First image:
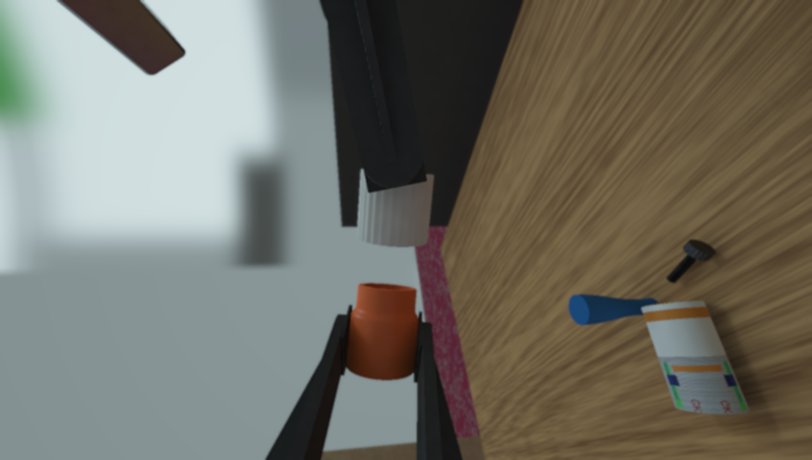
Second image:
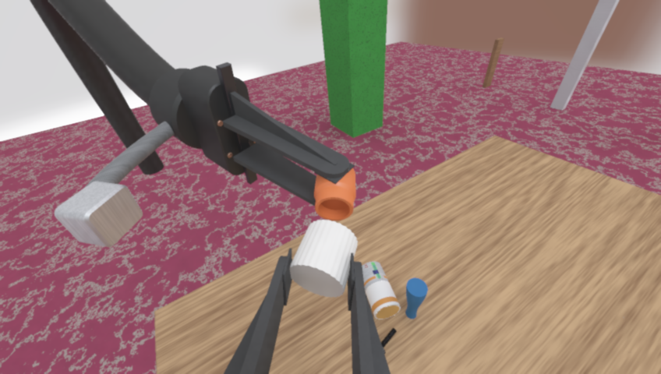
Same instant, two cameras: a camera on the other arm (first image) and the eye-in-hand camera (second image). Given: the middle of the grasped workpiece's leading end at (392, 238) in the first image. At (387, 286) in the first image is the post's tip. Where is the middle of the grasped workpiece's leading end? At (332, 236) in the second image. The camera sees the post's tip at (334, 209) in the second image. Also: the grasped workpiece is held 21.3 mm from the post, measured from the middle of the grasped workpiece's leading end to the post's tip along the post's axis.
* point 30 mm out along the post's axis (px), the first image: (393, 219)
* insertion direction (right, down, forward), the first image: [-0.09, 0.99, -0.10]
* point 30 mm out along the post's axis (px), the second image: (331, 249)
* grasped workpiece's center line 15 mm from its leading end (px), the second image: (324, 258)
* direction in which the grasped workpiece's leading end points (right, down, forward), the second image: [0.32, -0.65, 0.69]
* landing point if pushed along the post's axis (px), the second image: (334, 209)
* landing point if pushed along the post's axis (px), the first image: (387, 286)
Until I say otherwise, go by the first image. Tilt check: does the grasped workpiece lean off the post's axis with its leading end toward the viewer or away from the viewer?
away
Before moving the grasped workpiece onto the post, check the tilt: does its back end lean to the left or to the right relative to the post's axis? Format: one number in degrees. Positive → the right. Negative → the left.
-1
